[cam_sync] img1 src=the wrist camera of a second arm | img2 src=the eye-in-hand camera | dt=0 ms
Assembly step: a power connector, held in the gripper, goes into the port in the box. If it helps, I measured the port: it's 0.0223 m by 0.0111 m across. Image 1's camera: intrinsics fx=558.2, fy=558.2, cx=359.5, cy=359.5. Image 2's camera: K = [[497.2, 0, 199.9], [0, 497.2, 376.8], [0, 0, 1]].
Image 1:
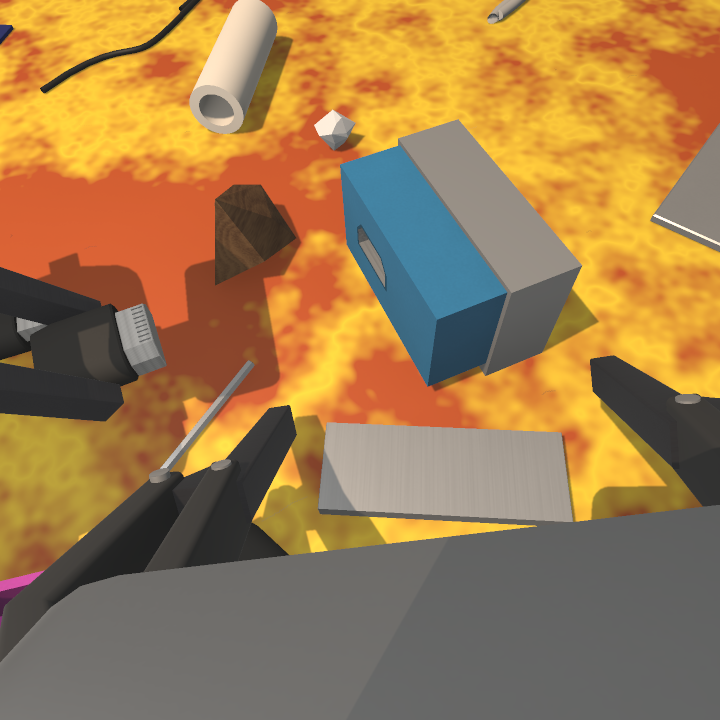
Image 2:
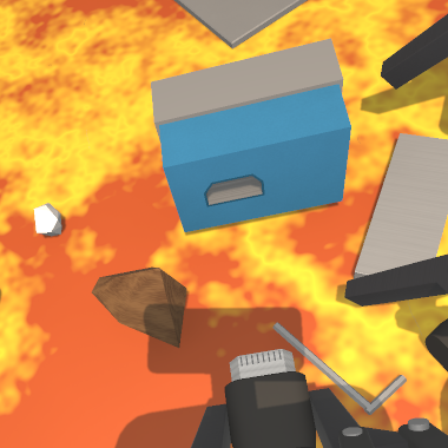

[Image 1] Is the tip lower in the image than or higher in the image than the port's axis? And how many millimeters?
Higher, 0.2 mm
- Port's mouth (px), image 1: (371, 253)
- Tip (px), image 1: (153, 330)
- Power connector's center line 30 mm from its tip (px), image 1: (57, 365)
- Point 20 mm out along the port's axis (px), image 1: (316, 273)
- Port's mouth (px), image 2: (233, 190)
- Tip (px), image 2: (260, 358)
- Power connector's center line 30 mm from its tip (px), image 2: (274, 442)
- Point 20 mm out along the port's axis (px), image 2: (240, 230)
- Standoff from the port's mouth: 74.9 mm
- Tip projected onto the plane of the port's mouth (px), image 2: (233, 189)
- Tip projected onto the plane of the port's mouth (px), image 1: (371, 253)

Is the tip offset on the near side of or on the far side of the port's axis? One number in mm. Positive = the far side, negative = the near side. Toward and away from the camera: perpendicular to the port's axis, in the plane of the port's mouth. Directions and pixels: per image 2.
-0.3
